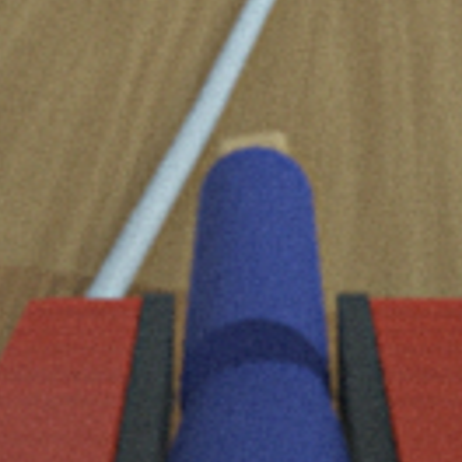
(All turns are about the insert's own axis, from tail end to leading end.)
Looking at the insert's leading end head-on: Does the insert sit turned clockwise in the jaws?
yes

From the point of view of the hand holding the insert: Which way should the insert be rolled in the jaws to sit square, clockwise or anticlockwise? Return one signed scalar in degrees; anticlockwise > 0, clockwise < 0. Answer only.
-9

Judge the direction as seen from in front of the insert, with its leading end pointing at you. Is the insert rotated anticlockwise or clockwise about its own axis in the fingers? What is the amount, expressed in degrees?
clockwise, 9°

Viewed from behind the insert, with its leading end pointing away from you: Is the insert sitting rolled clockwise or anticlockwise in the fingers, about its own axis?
anticlockwise
